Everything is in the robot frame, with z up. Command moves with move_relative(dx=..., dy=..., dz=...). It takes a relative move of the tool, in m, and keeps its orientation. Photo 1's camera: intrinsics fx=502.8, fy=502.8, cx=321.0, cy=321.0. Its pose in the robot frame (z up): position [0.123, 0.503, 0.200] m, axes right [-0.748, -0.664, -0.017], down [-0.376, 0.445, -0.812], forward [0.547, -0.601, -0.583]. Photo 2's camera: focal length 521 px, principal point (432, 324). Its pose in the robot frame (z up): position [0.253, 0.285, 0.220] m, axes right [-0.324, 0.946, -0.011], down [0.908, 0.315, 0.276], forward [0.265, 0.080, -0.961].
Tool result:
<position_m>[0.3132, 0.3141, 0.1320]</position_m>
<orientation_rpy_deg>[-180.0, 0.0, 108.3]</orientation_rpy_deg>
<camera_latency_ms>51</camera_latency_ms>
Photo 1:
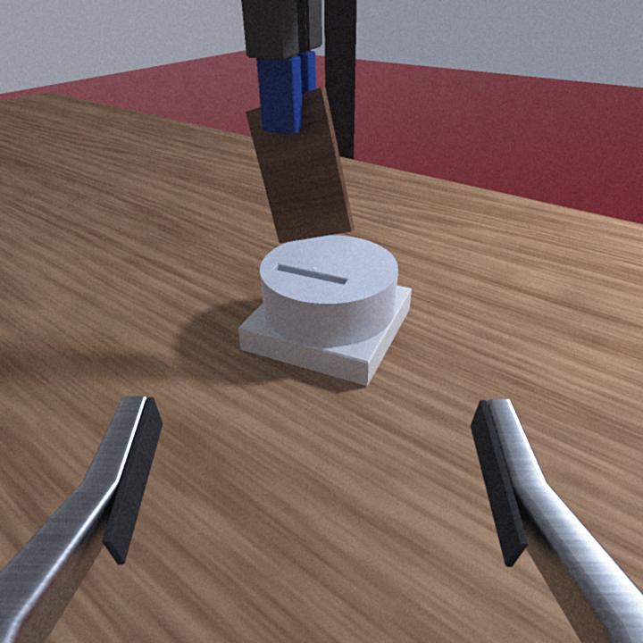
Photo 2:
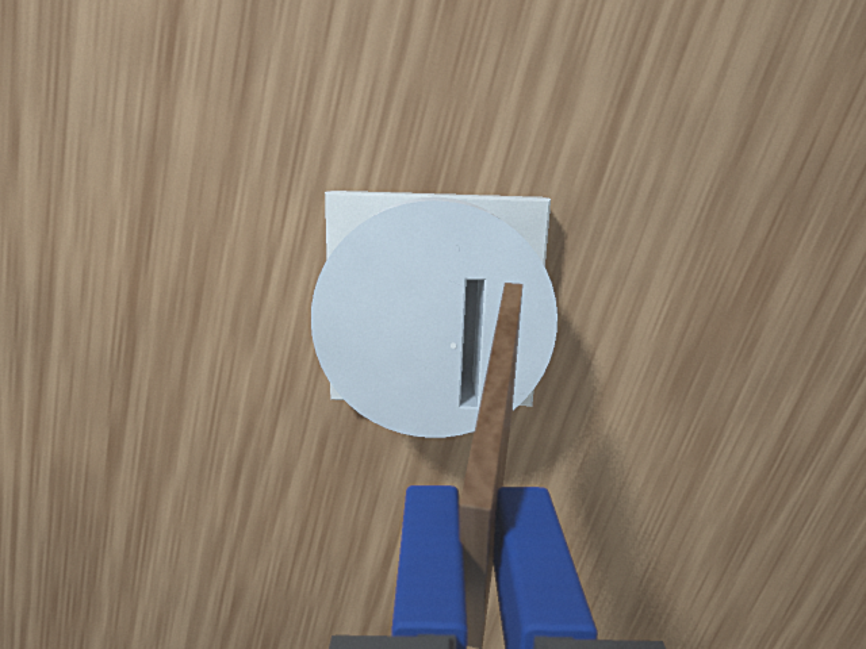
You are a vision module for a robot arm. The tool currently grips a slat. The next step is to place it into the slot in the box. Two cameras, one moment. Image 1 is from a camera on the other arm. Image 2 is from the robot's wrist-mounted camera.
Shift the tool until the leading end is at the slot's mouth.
move_relative(dx=0.0107, dy=-0.0054, dz=-0.0295)
